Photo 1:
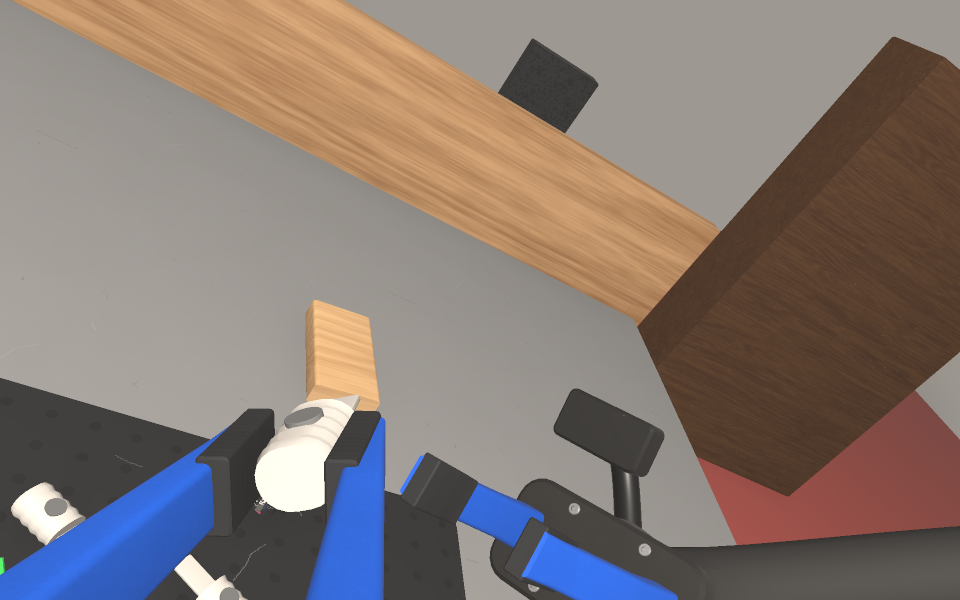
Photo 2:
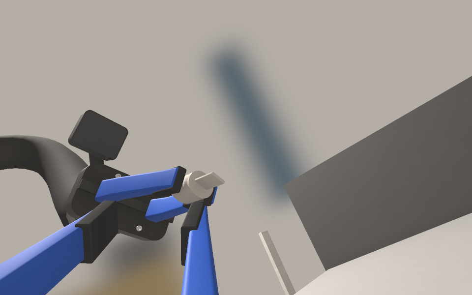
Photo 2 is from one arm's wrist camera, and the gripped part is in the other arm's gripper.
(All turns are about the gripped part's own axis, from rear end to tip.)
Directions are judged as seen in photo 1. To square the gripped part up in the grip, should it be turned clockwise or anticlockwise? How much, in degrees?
13° clockwise
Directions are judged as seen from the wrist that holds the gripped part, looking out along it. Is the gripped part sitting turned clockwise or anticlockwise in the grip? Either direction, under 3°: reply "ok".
Anticlockwise
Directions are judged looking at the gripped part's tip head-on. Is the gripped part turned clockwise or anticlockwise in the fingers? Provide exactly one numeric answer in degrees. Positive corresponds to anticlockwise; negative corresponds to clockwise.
-13
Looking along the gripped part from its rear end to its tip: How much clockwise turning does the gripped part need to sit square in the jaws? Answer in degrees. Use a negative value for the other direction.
+13
